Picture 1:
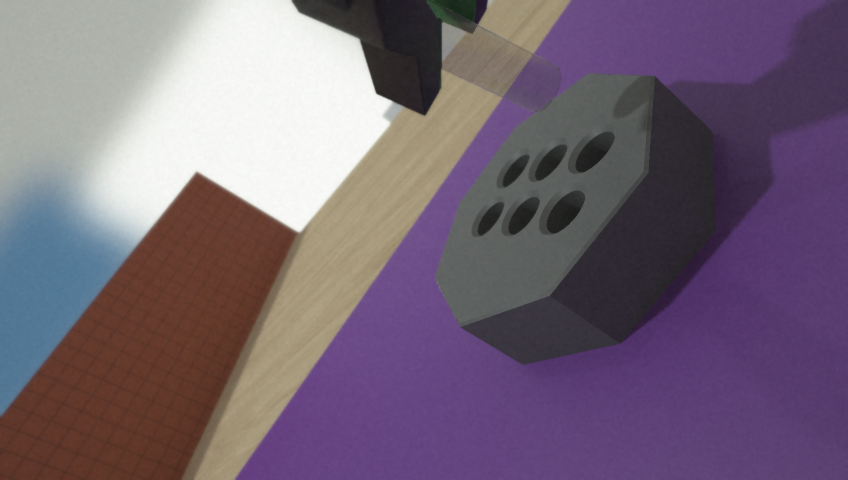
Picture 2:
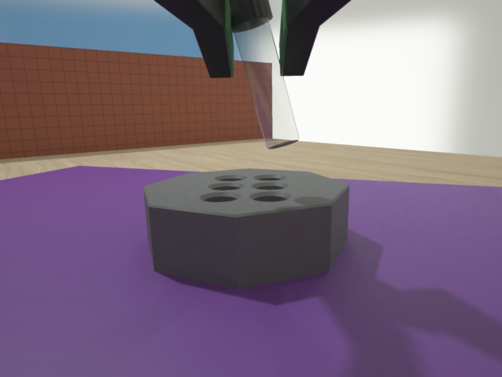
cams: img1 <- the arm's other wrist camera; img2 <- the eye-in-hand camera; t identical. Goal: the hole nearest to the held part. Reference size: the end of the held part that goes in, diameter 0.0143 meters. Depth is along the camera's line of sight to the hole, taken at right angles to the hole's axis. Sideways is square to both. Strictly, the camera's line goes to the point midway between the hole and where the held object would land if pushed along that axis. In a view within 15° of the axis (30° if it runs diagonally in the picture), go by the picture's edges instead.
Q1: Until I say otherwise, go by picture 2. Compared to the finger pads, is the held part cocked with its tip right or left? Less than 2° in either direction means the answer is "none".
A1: right
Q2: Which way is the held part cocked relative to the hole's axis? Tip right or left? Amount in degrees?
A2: right, 15°
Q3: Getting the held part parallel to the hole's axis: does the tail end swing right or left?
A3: right
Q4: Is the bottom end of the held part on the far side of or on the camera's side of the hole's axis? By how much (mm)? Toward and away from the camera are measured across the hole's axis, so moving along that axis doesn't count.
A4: far side, 0.5 mm
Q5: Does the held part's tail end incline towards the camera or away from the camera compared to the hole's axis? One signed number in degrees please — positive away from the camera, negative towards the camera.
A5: -1
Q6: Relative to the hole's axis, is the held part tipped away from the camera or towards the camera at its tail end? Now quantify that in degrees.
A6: towards, 1°
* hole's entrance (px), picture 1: x=590, y=148
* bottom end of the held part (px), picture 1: x=546, y=89
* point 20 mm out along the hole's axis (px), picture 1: x=544, y=109
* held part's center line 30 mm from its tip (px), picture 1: x=459, y=46
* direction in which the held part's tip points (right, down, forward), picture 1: [0.88, 0.27, 0.39]
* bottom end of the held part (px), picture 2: x=283, y=144
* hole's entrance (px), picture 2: x=270, y=196
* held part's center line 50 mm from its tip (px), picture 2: x=249, y=19
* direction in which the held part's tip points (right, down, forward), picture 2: [0.28, 0.93, 0.21]
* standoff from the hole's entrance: 22.1 mm
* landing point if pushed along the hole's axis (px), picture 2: x=283, y=195
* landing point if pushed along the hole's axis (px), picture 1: x=597, y=133
